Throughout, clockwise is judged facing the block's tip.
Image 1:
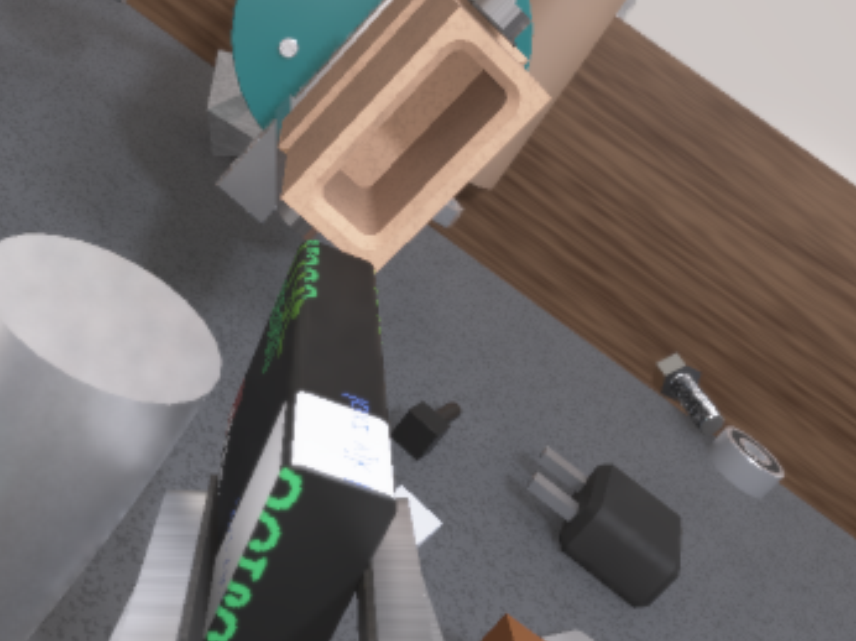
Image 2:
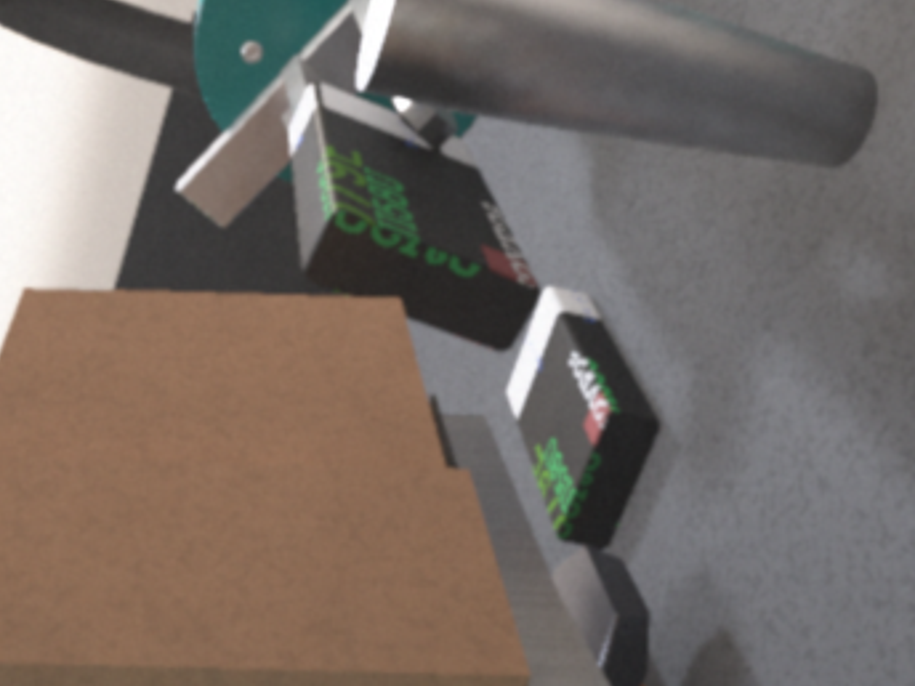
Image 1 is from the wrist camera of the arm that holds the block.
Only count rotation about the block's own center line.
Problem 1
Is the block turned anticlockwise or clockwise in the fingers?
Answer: Anticlockwise
